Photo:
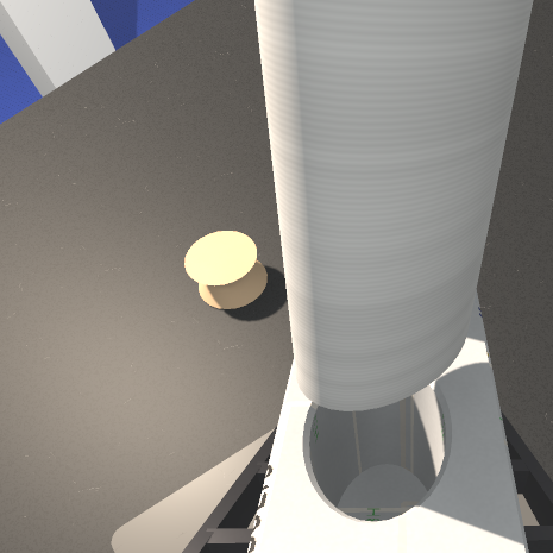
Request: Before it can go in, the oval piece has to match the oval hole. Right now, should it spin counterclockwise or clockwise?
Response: counterclockwise

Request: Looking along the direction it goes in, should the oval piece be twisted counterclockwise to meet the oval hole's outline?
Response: Yes.

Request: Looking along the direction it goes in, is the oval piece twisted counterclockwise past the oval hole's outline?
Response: No.

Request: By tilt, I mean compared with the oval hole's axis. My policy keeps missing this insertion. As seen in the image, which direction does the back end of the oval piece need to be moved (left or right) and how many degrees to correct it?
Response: Left, 4 degrees

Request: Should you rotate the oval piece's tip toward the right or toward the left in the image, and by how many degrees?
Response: Toward the right, 4°

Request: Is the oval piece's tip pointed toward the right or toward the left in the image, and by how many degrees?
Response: Toward the left, 4°

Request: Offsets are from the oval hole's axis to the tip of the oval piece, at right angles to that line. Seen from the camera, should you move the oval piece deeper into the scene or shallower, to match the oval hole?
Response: Shallower

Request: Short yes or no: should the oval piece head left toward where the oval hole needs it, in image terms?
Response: Yes
